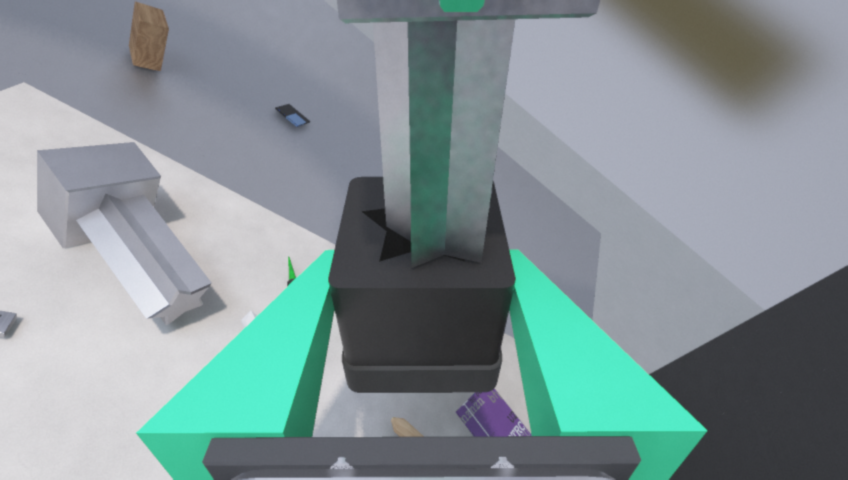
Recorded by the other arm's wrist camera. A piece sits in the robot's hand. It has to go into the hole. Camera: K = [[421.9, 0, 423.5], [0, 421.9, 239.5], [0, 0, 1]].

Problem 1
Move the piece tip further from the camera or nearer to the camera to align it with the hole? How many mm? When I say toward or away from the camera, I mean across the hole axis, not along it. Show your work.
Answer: Tip at (439, 236), hole at (421, 223)
Gap along the axis ≈ 0.2 mm
Pushed straight in, it lands at (439, 236)
Its miss has a component of 12.5 px nearer to the camera
Scale that way ≈ 1.83 px/mm
Offset = 12.5 / 1.83 = 6.8 mm
=> 6.8 mm further

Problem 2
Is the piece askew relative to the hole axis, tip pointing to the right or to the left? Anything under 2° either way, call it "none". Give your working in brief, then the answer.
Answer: Tip at (439, 236)
50 mm back along its center line: (445, 97)
If it were straight, that would be at (444, 97)
The difference has a component of 1.0 px to the right
At about 3.71 px/mm, that's 1.0 / 3.71 = 0.3 mm
Its back end leans asin(0.3 / 50) = 0° that way
=> none

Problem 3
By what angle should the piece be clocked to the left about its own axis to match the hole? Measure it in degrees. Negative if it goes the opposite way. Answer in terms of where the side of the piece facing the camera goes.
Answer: 6

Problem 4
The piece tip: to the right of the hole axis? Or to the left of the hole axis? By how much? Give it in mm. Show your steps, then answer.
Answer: Tip at (439, 236), hole at (421, 223)
Gap along the axis ≈ 0.2 mm
Pushed straight in, it lands at (439, 236)
Its miss has a component of 18.2 px to the right
Scale that way ≈ 2.81 px/mm
Offset = 18.2 / 2.81 = 6.5 mm
=> 6.5 mm right
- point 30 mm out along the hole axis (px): (421, 150)
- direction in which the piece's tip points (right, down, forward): [-0.01, 0.74, 0.67]
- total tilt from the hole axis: 0°
